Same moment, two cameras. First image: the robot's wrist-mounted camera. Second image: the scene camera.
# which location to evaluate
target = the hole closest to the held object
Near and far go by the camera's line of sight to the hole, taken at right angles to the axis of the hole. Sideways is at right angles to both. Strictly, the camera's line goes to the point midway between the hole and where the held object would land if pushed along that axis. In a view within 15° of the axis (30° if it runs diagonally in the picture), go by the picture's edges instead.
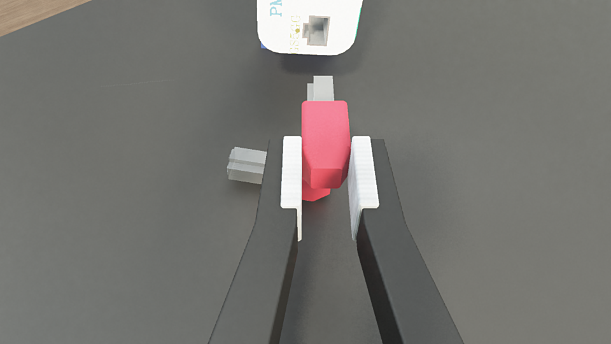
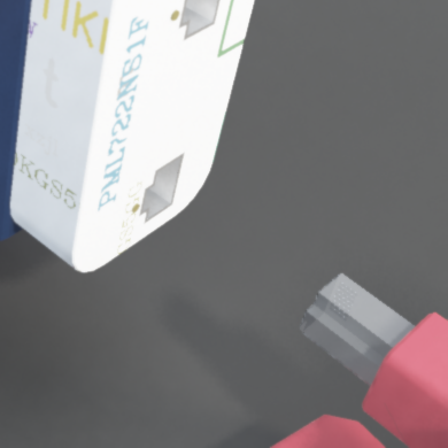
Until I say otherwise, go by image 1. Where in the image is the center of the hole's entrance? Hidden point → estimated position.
[318, 31]
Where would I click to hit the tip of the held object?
[322, 88]
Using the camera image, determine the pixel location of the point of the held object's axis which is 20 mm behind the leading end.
[324, 128]
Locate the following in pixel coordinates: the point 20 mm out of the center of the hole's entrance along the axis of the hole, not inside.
[320, 59]
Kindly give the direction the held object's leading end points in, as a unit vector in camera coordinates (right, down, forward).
[0.00, -0.79, 0.62]
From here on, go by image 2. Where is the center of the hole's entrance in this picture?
[164, 188]
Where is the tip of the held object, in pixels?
[321, 303]
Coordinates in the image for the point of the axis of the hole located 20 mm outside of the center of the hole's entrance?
[248, 246]
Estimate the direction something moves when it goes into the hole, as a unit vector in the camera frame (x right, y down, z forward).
[-0.68, -0.48, 0.56]
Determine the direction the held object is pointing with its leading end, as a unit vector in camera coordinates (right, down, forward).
[-0.65, -0.52, 0.55]
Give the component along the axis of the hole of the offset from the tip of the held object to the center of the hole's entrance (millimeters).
35.8
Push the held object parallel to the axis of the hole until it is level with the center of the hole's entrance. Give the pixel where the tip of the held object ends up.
[162, 193]
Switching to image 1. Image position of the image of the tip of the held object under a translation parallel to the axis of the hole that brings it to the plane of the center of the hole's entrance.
[317, 34]
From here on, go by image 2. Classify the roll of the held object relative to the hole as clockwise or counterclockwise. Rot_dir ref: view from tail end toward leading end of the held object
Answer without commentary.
counterclockwise
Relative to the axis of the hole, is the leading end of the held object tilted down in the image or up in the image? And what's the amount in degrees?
3 deg up
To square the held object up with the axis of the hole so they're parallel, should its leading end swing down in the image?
yes
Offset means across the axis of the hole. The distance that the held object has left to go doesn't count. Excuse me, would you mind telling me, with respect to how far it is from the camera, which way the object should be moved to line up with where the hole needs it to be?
Nearer the camera
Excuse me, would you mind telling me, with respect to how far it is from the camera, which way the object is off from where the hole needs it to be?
Too far from the camera
